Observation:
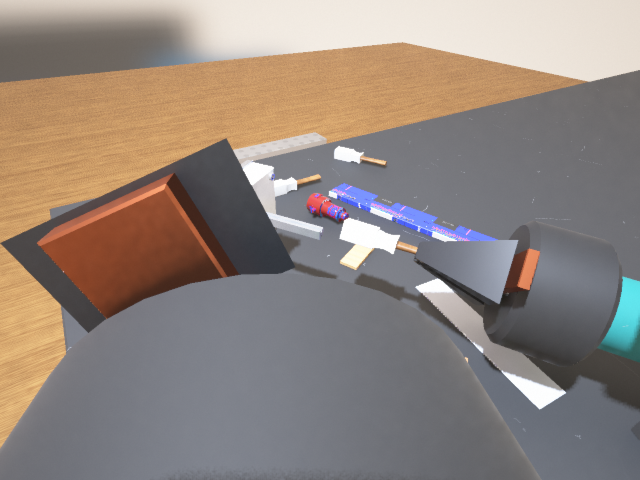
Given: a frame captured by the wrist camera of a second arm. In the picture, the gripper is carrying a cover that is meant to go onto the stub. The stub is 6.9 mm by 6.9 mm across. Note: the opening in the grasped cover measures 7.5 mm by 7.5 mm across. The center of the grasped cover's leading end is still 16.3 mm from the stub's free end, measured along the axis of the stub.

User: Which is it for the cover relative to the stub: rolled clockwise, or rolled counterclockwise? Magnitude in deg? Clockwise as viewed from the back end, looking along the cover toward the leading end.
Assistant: 25° clockwise
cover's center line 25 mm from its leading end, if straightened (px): [377, 237]

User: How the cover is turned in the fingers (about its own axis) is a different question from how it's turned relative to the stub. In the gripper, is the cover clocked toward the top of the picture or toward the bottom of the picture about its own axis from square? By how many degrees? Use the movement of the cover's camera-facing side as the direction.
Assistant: 21° down

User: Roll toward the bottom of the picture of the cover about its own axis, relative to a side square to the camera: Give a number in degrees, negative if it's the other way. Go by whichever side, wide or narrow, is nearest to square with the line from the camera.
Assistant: 11

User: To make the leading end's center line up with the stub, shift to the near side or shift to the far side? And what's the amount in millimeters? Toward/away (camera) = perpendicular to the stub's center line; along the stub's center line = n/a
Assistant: Hard to tell from this view: somewhere between 5 mm to the near side and 5 mm to the far side. I'd look again from closer, or from another side.
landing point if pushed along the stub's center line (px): [323, 222]
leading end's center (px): [344, 228]
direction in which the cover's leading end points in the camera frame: [-0.92, -0.30, 0.25]
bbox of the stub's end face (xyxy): [319, 227, 323, 239]
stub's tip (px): [321, 233]
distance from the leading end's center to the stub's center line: 8 mm
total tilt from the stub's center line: 5°
